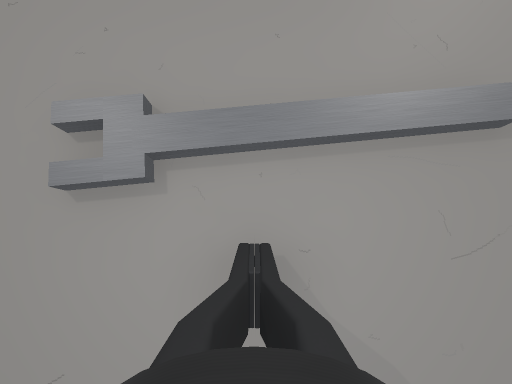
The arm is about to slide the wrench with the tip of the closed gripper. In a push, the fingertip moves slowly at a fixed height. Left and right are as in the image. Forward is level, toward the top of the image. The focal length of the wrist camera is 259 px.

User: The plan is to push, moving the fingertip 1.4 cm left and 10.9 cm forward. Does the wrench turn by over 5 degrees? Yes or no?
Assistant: Yes
